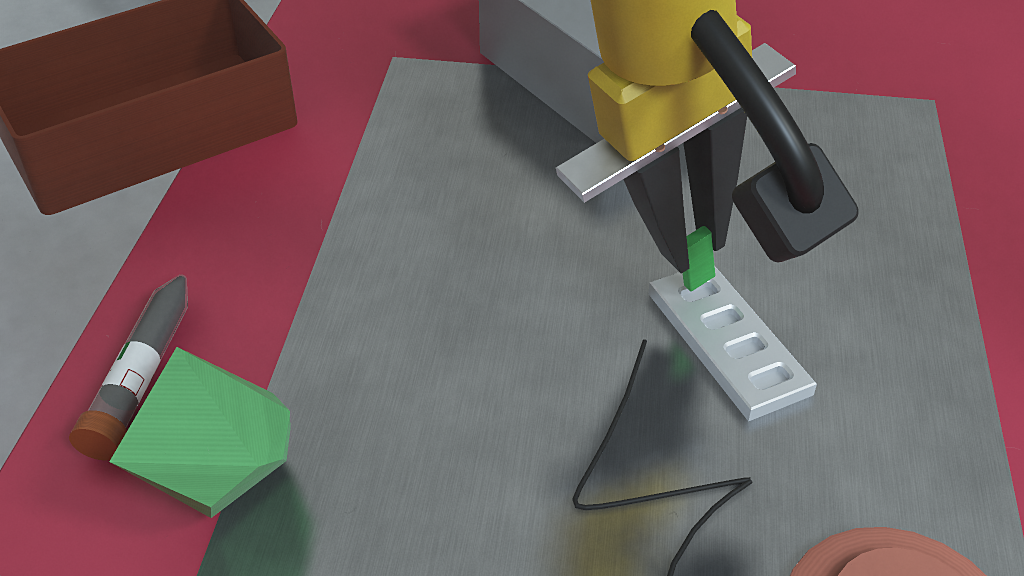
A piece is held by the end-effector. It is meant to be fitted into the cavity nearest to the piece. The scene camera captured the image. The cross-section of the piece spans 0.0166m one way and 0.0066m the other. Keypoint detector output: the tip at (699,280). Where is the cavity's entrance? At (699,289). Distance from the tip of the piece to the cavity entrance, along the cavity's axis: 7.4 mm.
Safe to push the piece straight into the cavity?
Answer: No. Tilt the piece's rear end 9° right and 9° away from the camera, pivoting on its tip. Twist it 6° clockwise, as seen from its rear end. Then push it straight in.
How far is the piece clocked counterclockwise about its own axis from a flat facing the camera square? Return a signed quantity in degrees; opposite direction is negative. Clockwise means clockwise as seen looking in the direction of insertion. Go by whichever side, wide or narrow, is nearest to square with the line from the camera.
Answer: +32
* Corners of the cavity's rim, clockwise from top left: (679,289), (710,278), (719,289), (688,301)
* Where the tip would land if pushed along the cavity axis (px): (698,290)
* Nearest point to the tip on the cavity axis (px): (701,279)
